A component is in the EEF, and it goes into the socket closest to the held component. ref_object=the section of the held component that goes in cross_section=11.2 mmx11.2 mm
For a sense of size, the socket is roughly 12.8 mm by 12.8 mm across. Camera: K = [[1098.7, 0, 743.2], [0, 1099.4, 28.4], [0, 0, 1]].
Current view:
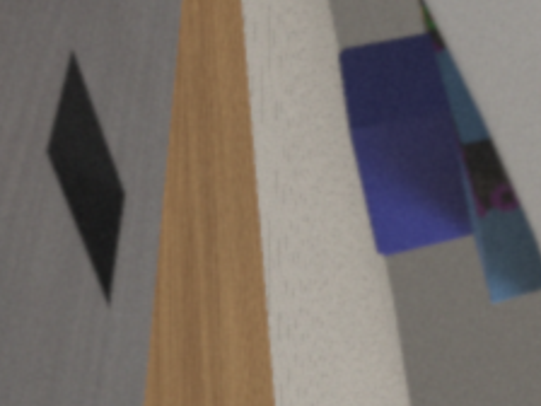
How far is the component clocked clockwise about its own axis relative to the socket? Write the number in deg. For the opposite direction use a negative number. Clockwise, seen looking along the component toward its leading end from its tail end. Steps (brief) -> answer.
Across its leading end, its midline runs from (342, 91) to (369, 208)
Matched to the socket, that would run from (342, 91) to (369, 208)
So it's rolled about 0°
Final answer: 0
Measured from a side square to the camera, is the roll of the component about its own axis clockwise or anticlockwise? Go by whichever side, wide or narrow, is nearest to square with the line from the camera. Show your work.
Across its leading end, its midline runs from (342, 91) to (369, 208)
Square to the camera, that would run from (342, 80) to (371, 223)
So it's rolled about 34° anticlockwise
Final answer: Anticlockwise
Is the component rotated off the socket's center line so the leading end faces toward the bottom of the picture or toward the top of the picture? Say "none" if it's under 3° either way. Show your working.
Leading end at (356, 151)
10 mm back along its center line: (493, 121)
If it were straight, that would be at (493, 122)
The difference has a component of 0.6 px toward the top of the picture
At about 13.15 px/mm, that's 0.6 / 13.15 = 0.0 mm
Its tail end leans asin(0.0 / 10) = 0° that way
Final answer: none
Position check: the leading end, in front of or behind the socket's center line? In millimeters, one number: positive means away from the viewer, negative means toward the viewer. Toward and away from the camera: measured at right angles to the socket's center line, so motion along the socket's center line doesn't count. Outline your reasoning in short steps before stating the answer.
Leading end at (356, 151), socket at (90, 175)
Gap along the axis ≈ 16.6 mm
Pushed straight in, it lands at (104, 205)
Its miss has a component of 7.8 px away from the viewer
Scale that way ≈ 3.82 px/mm
Offset = 7.8 / 3.82 = 2.0 mm
Final answer: 2.0
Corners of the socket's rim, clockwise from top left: (72, 47), (125, 193), (109, 309), (45, 151)
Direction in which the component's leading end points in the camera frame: [-0.93, 0.19, -0.31]
